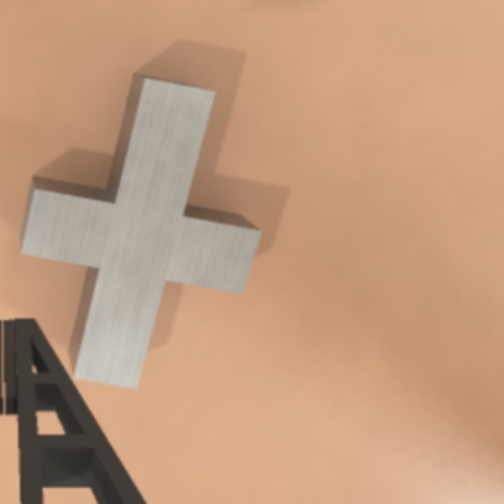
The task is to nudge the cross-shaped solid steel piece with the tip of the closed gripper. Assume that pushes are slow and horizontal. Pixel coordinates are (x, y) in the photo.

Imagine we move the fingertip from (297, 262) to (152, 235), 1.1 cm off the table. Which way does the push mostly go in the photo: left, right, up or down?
left

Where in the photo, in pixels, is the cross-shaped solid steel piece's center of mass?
(134, 233)

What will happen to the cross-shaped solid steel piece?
It slides along with almost no turn.
